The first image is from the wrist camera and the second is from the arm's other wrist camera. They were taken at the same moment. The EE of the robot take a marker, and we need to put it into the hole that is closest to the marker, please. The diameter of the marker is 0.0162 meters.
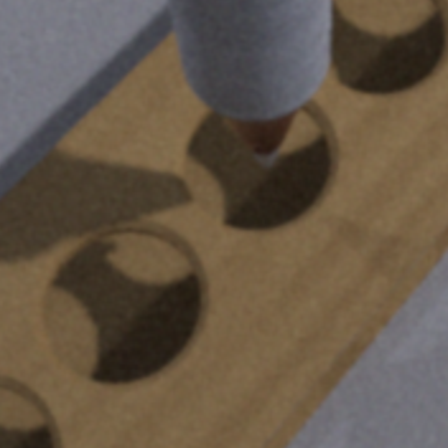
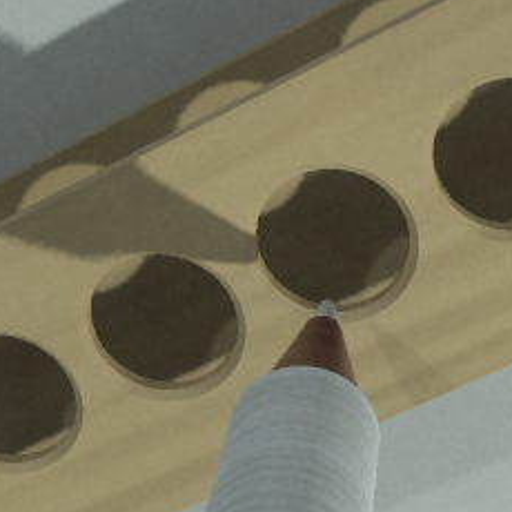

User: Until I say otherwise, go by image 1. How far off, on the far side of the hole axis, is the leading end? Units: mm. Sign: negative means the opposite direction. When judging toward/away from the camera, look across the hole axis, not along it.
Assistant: -3.9
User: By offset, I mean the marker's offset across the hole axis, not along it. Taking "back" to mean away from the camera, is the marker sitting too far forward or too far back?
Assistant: too far forward
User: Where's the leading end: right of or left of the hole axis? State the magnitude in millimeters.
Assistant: right, 1.2 mm
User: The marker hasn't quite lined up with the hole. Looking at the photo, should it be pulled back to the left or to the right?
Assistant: It should be pulled back to the left.
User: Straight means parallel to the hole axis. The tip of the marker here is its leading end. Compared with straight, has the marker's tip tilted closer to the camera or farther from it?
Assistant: Closer to the camera.
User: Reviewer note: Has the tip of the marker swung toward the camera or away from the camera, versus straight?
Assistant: The tip has swung 1.8° toward the camera.
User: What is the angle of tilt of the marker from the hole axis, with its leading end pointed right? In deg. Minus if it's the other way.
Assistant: 0.9
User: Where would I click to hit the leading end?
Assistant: [266, 161]
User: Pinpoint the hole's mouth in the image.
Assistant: [257, 156]
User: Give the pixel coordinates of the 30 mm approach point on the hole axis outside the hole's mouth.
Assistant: [251, 74]
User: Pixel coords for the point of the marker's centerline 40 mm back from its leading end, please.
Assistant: [254, 29]
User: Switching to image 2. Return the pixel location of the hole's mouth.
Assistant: [331, 245]
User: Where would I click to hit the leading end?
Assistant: [327, 305]
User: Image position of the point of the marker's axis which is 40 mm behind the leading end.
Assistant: [299, 459]
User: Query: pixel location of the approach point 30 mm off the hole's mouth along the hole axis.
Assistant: [314, 352]
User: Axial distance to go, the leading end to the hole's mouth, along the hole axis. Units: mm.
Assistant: 9.2 mm
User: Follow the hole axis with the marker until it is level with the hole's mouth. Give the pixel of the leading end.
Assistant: [332, 274]
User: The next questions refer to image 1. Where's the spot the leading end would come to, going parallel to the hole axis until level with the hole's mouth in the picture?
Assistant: [267, 183]
